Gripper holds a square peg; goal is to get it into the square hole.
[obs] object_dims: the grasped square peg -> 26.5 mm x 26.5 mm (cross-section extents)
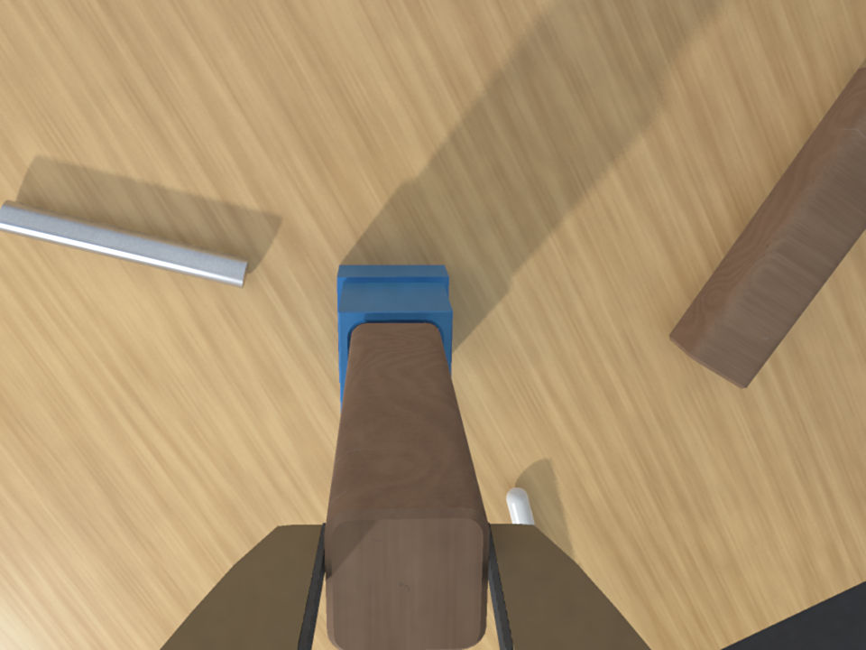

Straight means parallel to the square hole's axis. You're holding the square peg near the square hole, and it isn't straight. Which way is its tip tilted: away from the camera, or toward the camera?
away

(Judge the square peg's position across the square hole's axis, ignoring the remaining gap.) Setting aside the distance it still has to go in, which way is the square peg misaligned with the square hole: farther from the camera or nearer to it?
Nearer
